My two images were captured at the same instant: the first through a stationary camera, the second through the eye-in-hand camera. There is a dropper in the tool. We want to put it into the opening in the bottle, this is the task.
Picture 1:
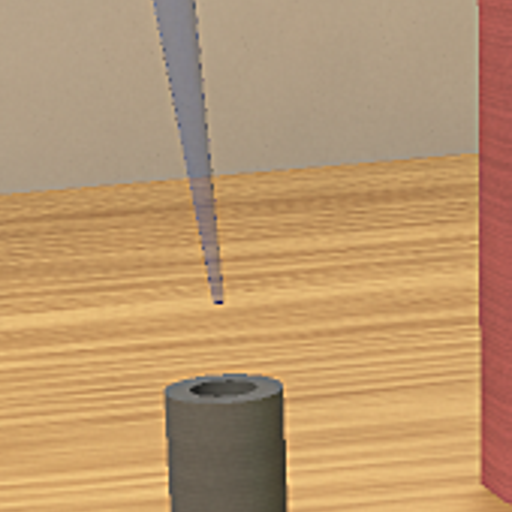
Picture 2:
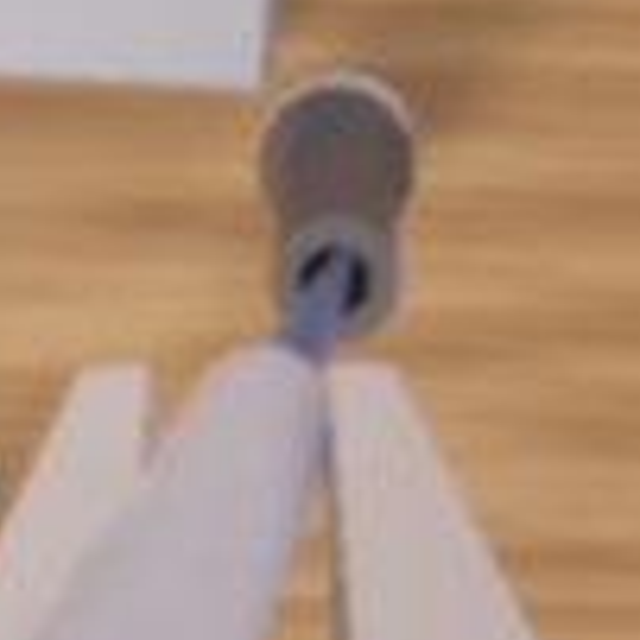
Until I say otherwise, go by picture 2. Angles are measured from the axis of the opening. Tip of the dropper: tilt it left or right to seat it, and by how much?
Left by 6°
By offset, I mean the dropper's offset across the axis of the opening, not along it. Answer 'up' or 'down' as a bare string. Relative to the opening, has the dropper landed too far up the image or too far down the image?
up
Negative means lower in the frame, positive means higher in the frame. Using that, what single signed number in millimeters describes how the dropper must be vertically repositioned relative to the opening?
-4.5 mm
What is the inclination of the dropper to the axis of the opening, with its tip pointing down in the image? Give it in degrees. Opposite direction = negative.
2
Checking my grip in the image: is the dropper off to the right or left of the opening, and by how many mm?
Right, 1.0 mm
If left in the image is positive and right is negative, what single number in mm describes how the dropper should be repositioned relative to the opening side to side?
+1.0 mm
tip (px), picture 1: [218, 303]
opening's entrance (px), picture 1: [223, 388]
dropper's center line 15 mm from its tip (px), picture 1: [198, 162]
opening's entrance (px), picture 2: [334, 281]
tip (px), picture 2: [345, 253]
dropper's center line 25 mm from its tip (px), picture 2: [314, 315]
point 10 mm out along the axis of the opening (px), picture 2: [334, 307]
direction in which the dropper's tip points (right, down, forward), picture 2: [0.10, -0.18, 0.98]
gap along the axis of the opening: 8.2 mm
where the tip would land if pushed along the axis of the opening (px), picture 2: [345, 234]
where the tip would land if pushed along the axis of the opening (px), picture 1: [222, 377]
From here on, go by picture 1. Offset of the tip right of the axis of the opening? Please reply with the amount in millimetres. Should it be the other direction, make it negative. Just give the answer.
-0.1
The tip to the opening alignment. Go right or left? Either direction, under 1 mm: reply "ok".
ok
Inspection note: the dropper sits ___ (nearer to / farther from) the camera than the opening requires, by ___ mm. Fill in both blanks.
Farther from, 4.7 mm
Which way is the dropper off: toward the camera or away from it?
Away from the camera, 4.7 mm.
